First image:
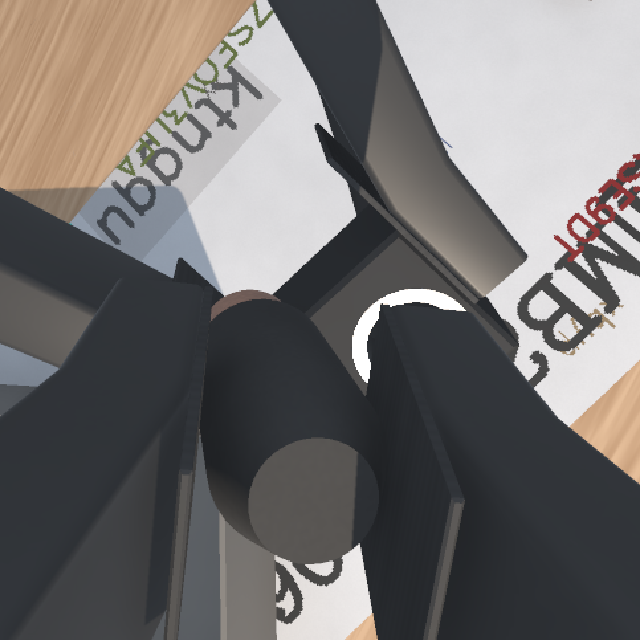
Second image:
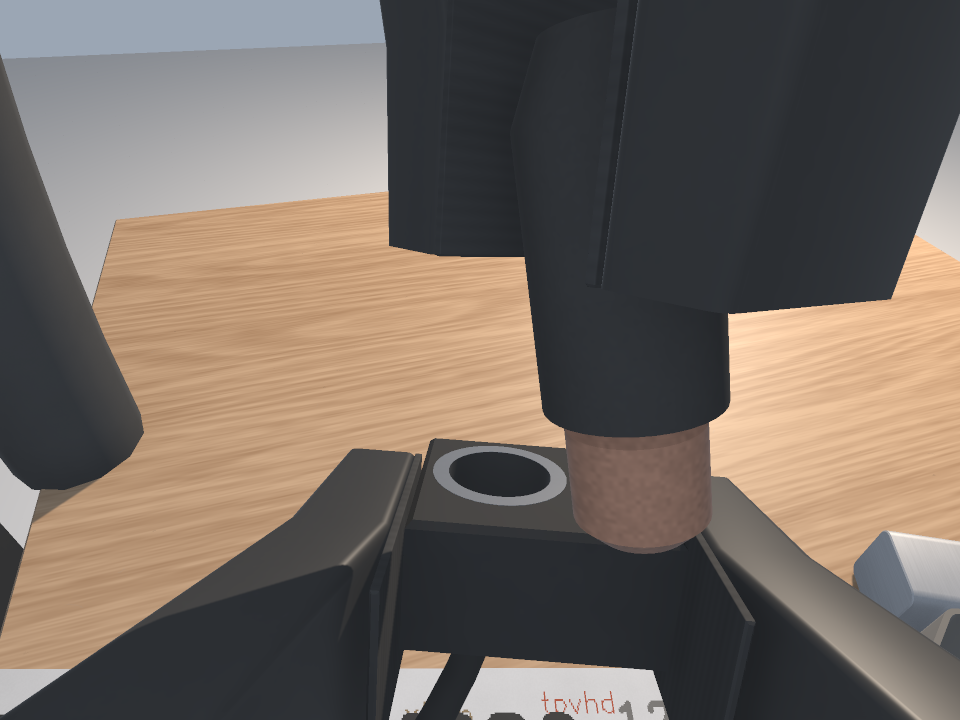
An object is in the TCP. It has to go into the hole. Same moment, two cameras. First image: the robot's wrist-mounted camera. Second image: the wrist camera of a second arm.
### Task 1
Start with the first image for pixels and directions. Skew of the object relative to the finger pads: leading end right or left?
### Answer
left
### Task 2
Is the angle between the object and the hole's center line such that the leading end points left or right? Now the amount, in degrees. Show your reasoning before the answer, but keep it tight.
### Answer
Leading end at (246, 332)
30 mm back along its center line: (281, 418)
If it were straight, that would be at (245, 461)
The difference has a component of 44.2 px right
At about 9.18 px/mm, that's 44.2 / 9.18 = 4.8 mm
Its rear end leans asin(4.8 / 30) = 9° that way, so its leading end points left
So: 9 degrees left
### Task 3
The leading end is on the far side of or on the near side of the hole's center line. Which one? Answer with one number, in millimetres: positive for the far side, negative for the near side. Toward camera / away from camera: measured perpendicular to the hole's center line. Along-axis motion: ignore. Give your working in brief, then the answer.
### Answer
The first image: leading end at (246, 332), hole at (414, 345)
The second image: leading end at (641, 526), hole at (499, 472)
Let g be the gap along the axis, d the offset away from the first image's camera, and s the offset to the right in the first image
s ≈ -23.9 mm
In the first image it looks -9.8 mm out along the axis: 0.5 g + 0.85 d + 0.16 s = -9.8
In the second image it looks -4.1 mm out along the axis: 0.9 g + 0.36 d + 0.22 s = -4.1
Solving: g = 5.4 mm, d = -10.2 mm
So: -10.2
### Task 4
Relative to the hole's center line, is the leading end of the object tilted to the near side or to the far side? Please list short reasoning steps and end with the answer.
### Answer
If it were straight, the object would be seen about 27° from end-on
It's seen about 19° from end-on
Its rear end leans 27 - 19 = 8° to the near side, so its leading end points to the far side
So: far side
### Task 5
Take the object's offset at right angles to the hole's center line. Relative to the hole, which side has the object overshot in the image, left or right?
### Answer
Left
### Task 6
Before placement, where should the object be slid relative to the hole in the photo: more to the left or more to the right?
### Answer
It should be slid more to the right.
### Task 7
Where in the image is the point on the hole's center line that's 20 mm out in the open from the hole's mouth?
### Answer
(445, 421)
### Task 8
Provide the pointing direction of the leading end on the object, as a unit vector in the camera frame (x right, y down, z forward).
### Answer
[-0.09, -0.10, 0.99]
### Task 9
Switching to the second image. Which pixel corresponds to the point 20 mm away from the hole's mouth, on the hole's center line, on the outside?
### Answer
(511, 335)
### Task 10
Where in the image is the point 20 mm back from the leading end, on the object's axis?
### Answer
(628, 341)
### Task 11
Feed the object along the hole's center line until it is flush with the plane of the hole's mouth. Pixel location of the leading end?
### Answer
(634, 571)
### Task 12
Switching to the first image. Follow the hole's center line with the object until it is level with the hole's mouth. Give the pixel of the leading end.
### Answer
(247, 315)
